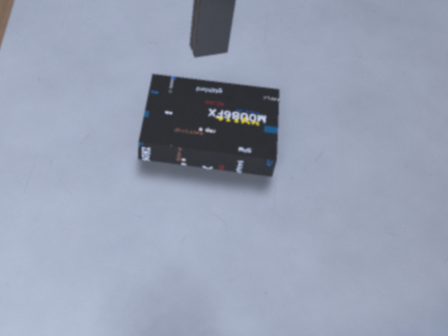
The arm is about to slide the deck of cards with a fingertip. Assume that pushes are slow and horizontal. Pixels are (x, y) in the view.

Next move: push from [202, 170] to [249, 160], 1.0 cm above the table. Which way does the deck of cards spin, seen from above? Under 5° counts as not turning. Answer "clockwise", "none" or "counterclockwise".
counterclockwise
